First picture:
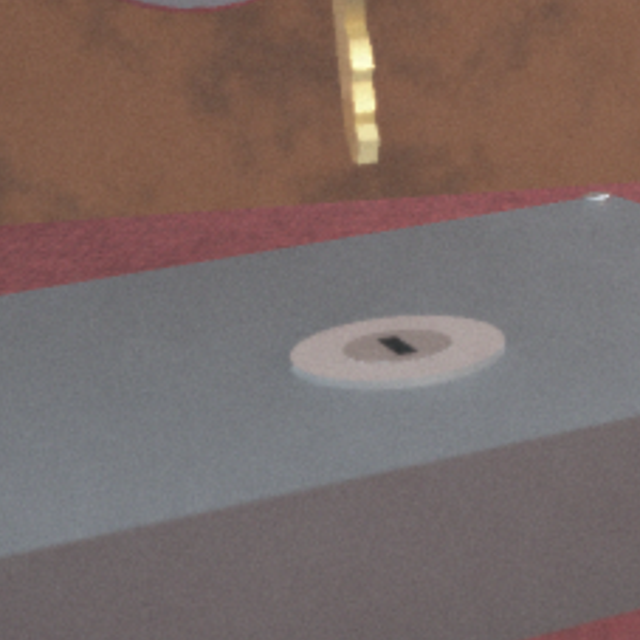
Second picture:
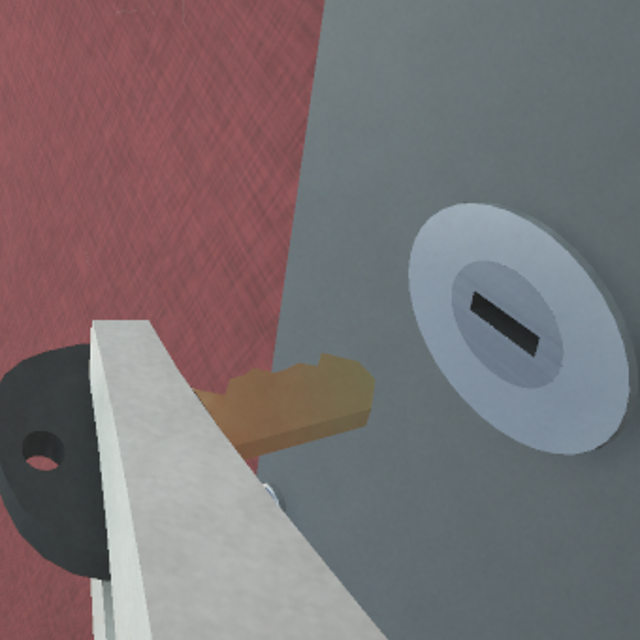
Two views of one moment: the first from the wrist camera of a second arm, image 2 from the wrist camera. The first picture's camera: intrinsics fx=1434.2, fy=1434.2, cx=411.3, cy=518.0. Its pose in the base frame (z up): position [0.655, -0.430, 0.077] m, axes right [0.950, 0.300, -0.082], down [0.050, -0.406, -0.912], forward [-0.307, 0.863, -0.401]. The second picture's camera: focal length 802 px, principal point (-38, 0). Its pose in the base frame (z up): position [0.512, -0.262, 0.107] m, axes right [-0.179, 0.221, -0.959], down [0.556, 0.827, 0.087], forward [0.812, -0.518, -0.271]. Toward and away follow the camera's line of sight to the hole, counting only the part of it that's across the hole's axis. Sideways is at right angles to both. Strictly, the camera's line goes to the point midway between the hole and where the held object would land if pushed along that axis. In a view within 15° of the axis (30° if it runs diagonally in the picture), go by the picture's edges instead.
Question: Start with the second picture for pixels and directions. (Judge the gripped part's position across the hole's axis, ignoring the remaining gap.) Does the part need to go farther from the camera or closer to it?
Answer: Farther from the camera, by 2.8 mm.
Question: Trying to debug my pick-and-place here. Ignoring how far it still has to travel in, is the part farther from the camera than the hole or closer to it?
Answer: Closer
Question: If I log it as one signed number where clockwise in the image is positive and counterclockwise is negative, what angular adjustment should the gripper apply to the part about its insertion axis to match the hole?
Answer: -5.1°
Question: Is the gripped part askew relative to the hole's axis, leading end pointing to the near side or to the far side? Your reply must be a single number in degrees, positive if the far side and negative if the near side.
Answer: 0.0
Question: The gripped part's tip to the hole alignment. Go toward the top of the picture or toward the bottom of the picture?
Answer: up
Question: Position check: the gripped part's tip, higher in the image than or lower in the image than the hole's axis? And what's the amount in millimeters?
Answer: 1.9 mm lower
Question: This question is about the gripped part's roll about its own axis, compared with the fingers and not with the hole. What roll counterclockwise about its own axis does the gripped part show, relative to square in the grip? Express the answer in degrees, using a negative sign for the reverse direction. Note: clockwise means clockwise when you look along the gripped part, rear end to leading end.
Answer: -5.1
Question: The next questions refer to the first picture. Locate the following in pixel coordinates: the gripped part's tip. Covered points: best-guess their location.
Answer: (365, 161)
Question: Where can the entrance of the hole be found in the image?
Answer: (397, 345)
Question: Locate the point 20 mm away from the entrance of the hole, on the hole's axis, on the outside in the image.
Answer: (382, 186)
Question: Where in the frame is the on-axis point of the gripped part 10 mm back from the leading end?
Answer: (357, 76)
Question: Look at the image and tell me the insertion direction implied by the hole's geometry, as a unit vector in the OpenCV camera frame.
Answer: [0.08, 0.91, 0.40]
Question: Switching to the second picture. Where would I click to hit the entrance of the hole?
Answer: (503, 322)
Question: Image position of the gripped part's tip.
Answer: (364, 378)
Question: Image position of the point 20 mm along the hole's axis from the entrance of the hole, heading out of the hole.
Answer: (361, 358)
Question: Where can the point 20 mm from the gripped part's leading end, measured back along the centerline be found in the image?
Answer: (195, 422)
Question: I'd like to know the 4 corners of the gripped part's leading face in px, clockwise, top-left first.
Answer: (358, 361), (375, 379), (370, 396), (353, 378)
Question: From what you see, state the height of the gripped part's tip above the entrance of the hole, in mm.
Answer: 22.7
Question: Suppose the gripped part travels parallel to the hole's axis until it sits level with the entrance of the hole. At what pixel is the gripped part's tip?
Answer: (531, 335)
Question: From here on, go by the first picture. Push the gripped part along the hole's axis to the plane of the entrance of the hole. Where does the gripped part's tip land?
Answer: (381, 340)
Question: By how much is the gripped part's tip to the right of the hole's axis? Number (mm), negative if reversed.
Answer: -1.9
